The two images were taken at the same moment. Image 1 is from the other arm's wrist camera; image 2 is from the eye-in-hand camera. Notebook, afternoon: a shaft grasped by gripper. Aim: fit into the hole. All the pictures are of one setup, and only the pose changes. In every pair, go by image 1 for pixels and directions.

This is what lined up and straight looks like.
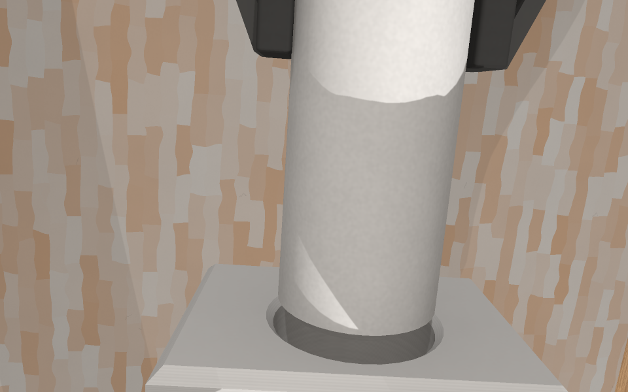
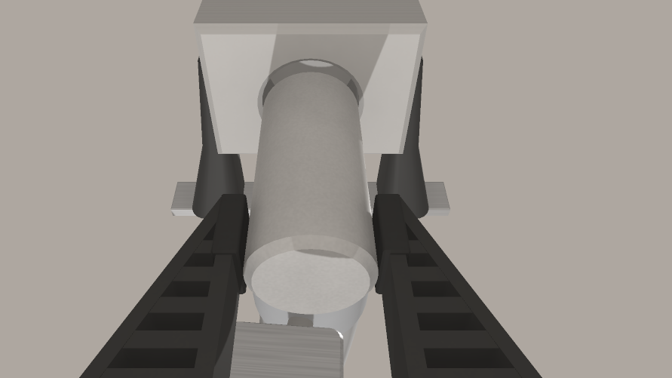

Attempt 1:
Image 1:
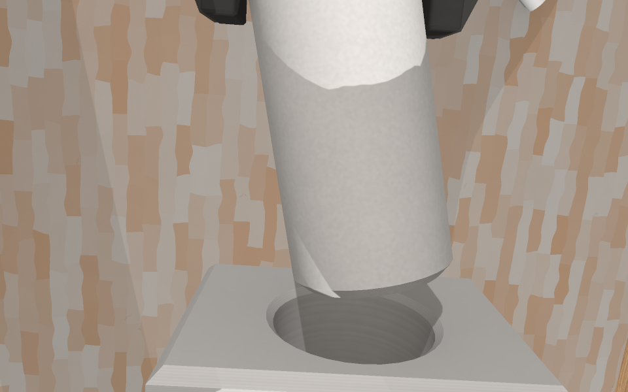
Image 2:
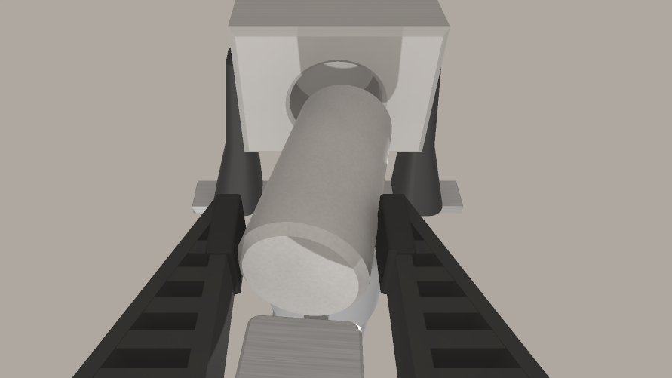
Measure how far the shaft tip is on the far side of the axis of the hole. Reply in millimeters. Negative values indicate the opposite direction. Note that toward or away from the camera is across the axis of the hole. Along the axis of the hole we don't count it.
0
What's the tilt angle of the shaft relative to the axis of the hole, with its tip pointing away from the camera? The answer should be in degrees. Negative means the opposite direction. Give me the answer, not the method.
-3

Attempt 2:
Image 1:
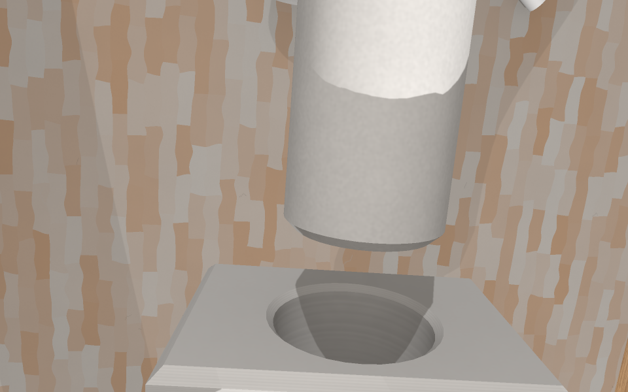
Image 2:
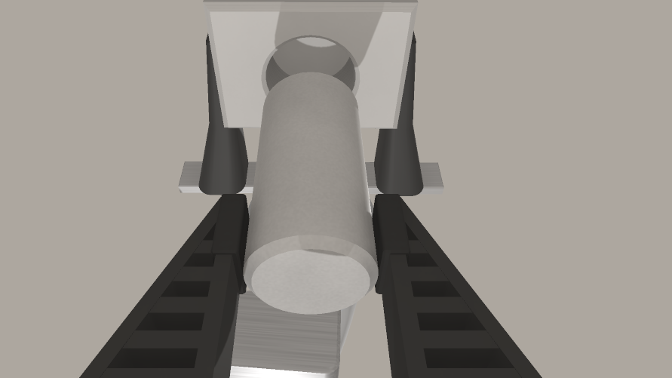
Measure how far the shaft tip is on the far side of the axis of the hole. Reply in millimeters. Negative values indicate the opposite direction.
+1
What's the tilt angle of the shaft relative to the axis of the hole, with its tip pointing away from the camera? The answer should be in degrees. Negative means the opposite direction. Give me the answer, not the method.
0

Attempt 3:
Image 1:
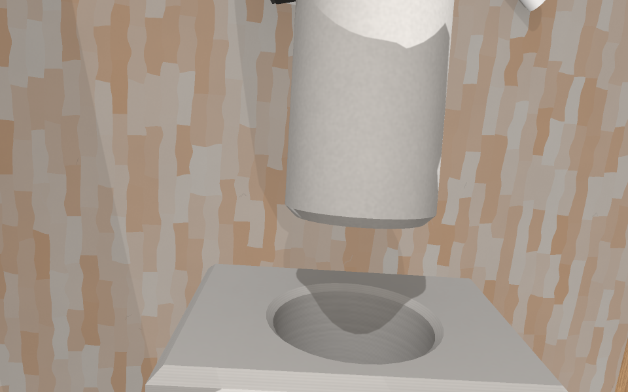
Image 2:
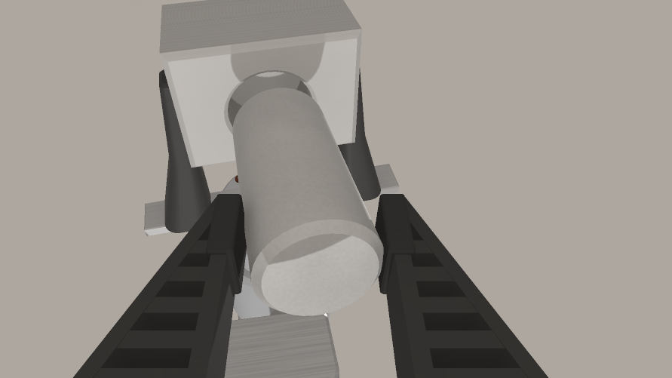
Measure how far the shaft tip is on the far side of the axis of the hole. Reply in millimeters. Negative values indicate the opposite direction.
+7
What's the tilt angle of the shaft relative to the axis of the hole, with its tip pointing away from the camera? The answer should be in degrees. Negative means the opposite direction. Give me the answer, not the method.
-6

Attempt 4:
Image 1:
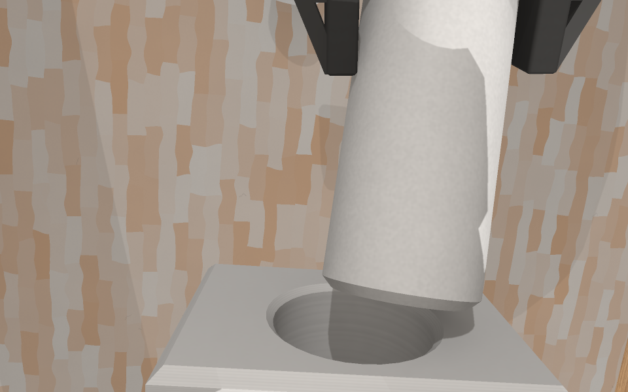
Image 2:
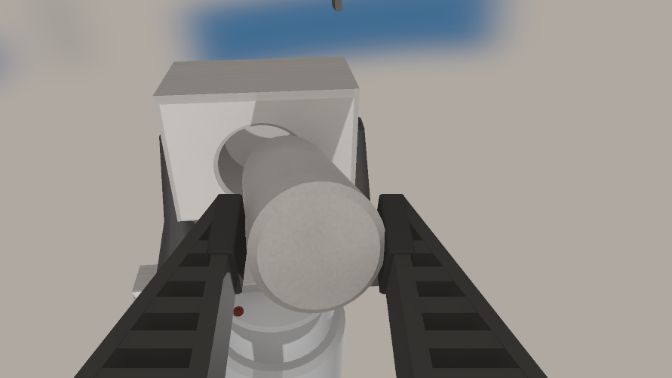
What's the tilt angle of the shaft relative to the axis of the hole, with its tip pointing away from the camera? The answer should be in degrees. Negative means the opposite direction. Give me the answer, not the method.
-17

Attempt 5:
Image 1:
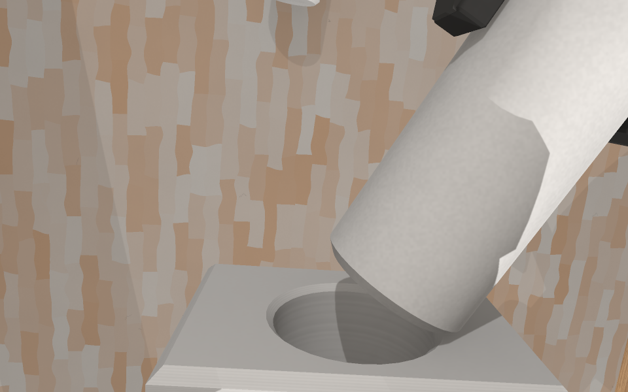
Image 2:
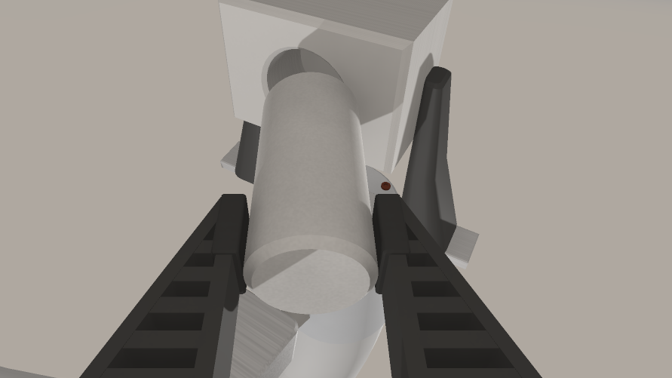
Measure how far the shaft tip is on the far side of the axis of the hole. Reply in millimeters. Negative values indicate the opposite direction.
+2
